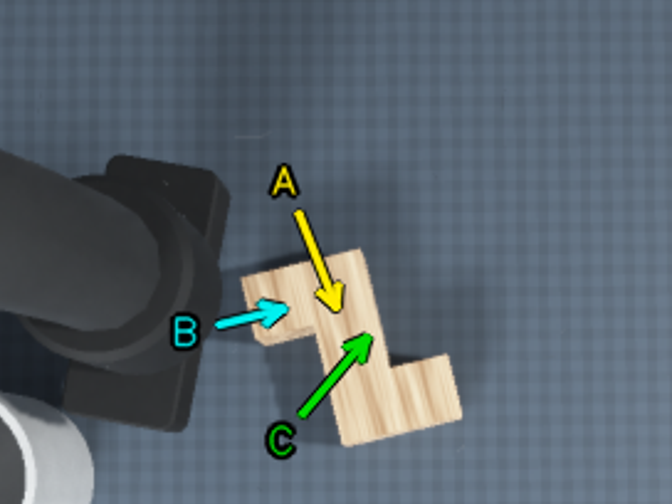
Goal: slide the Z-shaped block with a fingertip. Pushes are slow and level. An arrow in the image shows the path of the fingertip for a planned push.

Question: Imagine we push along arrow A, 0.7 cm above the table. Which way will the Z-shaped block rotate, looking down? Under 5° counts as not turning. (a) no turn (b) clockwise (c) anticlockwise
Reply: a
